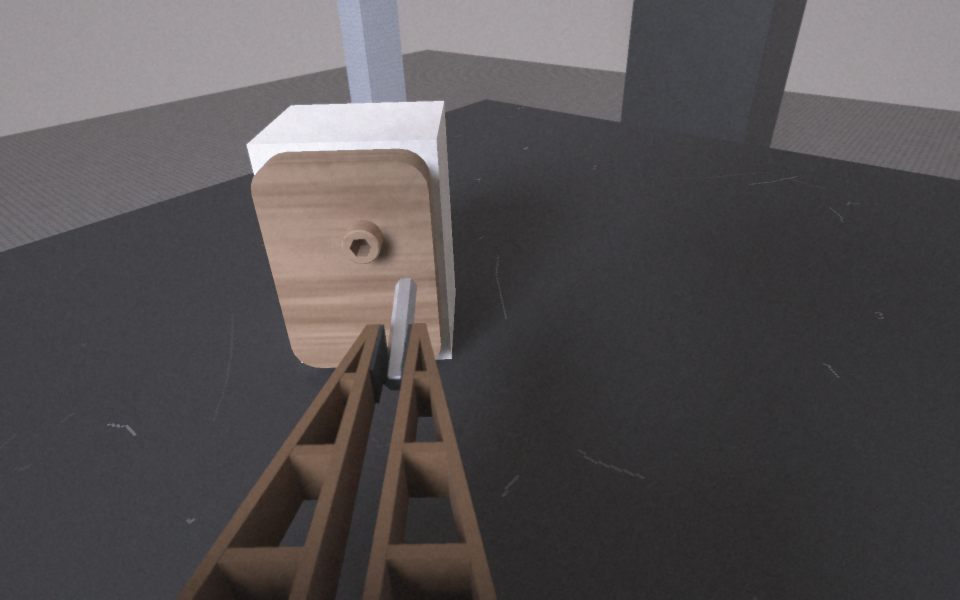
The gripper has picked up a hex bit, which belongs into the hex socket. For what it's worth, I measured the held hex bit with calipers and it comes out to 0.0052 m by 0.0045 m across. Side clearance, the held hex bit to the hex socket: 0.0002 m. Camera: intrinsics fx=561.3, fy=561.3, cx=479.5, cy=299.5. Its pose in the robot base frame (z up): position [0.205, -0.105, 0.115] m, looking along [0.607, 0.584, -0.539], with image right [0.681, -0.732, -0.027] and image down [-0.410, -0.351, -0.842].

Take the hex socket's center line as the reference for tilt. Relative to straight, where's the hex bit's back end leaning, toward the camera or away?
It's leaning away from the camera.
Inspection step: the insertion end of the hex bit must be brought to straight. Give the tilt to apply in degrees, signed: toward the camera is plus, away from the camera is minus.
-10°
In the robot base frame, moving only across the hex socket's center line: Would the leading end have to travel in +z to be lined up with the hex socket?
yes
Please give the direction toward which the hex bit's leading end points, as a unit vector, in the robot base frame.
[0.71, 0.68, 0.18]
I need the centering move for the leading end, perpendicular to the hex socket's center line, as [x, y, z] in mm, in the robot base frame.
[-8.7, 9.2, 4.1]
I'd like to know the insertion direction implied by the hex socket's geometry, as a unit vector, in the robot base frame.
[0.73, 0.68, 0.00]
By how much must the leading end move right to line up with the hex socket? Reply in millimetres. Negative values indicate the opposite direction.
-13
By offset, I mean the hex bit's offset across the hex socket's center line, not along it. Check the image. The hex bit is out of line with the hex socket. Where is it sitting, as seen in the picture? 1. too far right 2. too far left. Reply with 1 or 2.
1
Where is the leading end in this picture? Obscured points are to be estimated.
(406, 284)
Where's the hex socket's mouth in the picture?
(360, 248)
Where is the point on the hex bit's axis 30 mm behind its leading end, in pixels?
(395, 382)
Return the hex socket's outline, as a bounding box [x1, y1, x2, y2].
[349, 239, 371, 256]
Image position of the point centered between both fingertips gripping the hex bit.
(398, 340)
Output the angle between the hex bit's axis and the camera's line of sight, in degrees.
42 degrees
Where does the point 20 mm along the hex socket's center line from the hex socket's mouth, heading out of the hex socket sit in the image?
(345, 288)
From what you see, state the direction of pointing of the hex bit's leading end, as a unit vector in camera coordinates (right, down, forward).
[-0.02, -0.68, 0.73]
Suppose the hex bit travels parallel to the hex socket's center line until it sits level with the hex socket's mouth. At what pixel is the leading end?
(411, 260)
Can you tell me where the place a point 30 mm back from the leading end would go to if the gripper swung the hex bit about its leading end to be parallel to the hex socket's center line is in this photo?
(390, 362)
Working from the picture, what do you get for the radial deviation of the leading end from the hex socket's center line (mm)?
13 mm
